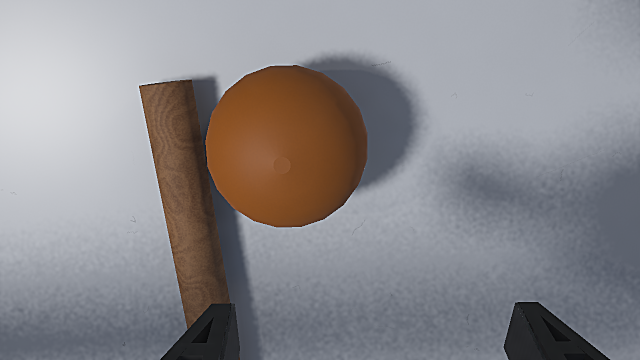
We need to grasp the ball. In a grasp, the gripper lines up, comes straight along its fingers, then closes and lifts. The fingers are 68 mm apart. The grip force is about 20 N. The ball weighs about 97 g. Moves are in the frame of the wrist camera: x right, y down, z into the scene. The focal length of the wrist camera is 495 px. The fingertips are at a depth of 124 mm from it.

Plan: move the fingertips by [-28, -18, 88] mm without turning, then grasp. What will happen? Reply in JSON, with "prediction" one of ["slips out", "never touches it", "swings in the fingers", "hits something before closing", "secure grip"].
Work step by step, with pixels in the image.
Open fingertips: [206, 224] and [365, 223]
Their height above the table: 40 mm
Way in: clear.
The fingers overlap it by 11 mm from their tips.
They meet a corner or a slope.
That's too steep for friction to hold.
Answer: {"prediction": "slips out"}
